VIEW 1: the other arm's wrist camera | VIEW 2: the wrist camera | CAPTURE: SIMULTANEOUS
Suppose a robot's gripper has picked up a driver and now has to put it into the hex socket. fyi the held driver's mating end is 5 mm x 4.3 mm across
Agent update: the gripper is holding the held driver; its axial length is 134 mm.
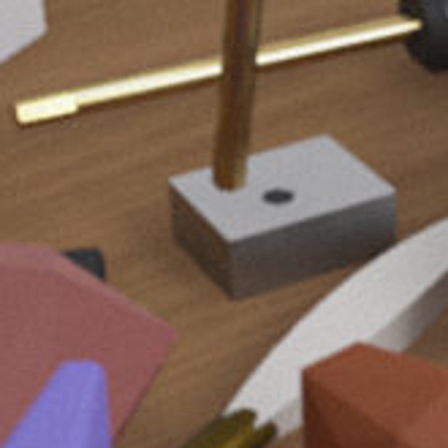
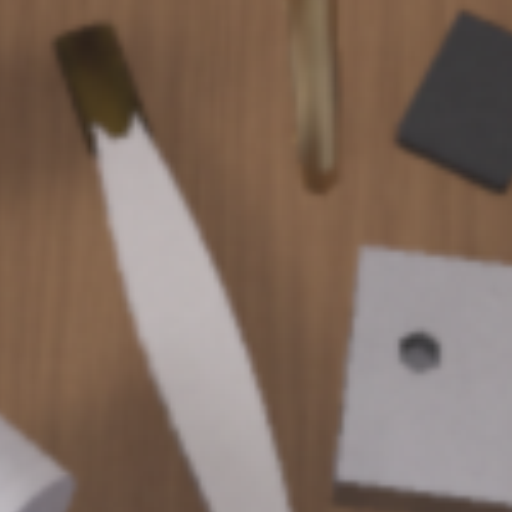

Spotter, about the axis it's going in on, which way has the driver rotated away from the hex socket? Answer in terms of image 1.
Counterclockwise

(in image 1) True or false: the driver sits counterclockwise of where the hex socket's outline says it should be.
True.
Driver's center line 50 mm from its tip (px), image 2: (312, 18)
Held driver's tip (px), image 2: (319, 177)
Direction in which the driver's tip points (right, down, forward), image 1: [-0.10, 0.85, 0.52]
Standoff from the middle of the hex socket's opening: 13 mm

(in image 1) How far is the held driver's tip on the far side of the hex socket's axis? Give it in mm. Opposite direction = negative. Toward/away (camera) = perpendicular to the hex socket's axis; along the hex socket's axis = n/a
-20

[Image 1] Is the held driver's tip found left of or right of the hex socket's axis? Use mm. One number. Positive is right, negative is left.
-7

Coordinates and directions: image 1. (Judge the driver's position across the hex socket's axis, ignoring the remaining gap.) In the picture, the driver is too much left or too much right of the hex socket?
Too much left
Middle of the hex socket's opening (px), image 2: (419, 352)
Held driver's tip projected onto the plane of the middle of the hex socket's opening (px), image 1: (233, 265)
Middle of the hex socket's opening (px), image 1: (278, 196)
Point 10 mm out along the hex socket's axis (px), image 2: (429, 323)
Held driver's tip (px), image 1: (228, 185)

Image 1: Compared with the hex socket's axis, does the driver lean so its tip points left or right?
Left

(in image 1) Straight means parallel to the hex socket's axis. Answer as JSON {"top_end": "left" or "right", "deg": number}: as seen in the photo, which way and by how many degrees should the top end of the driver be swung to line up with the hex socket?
{"top_end": "left", "deg": 8.0}
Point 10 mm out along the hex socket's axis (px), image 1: (275, 139)
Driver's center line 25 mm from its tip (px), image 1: (242, 22)
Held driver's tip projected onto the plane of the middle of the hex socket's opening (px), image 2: (312, 221)
